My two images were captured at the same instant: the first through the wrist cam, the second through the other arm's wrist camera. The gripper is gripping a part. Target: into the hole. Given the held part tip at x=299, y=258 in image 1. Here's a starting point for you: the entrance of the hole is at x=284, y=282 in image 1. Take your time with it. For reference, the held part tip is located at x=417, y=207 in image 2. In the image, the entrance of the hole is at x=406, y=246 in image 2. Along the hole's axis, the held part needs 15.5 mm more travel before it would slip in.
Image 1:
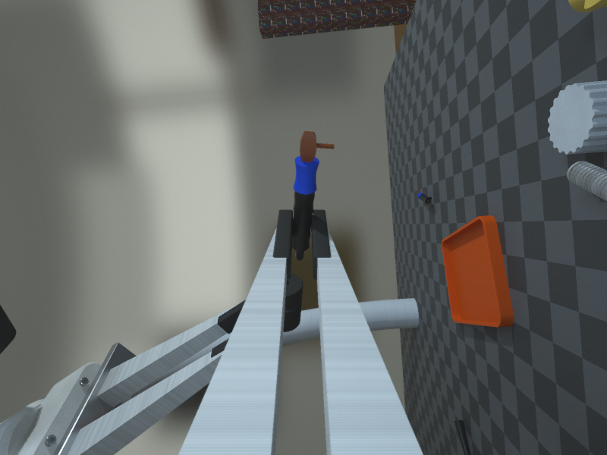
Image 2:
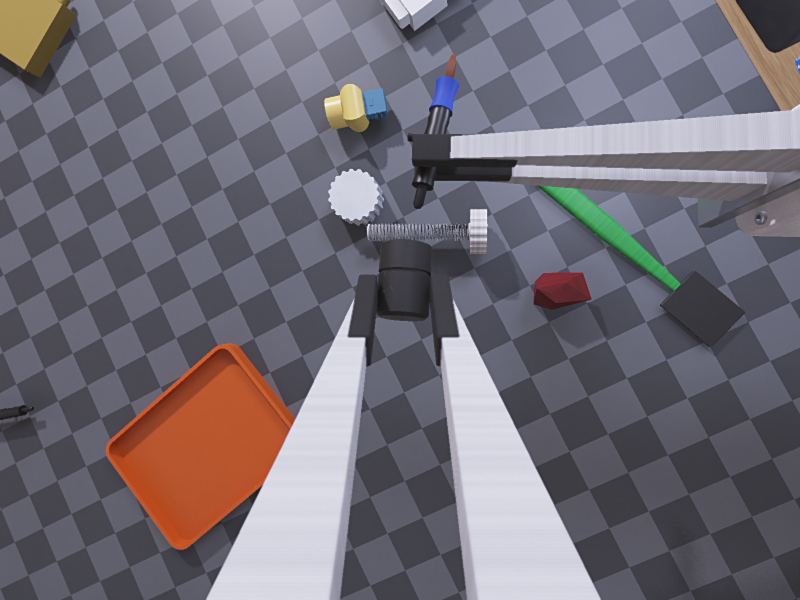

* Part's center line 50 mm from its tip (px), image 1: x=307, y=156
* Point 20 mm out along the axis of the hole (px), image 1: x=286, y=246
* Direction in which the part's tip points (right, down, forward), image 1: [-0.07, 0.78, 0.62]
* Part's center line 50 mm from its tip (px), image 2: x=448, y=79
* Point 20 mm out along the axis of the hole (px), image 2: x=410, y=188
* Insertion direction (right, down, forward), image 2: [-0.07, 0.98, -0.17]
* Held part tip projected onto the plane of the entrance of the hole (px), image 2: x=414, y=251
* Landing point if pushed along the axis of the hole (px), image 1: x=297, y=286

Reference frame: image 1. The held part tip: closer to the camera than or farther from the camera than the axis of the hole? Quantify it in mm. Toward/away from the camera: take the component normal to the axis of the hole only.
Closer, 2.2 mm

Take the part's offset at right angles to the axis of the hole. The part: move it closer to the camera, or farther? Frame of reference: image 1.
Farther

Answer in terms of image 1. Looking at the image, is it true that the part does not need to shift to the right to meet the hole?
Yes

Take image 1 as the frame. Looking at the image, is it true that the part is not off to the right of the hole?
No

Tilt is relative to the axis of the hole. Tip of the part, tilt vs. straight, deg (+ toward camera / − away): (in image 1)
-10°

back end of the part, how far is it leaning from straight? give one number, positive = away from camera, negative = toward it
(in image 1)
-10°

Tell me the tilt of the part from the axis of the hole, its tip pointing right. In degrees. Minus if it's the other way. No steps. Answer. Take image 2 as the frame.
-10

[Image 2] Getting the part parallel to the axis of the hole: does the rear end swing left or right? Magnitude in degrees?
Left, 10 degrees

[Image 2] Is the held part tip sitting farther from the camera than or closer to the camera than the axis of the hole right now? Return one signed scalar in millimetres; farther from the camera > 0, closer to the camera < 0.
5.7

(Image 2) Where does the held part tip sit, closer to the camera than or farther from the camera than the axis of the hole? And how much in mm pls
Farther, 5.7 mm

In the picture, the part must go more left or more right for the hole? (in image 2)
More left
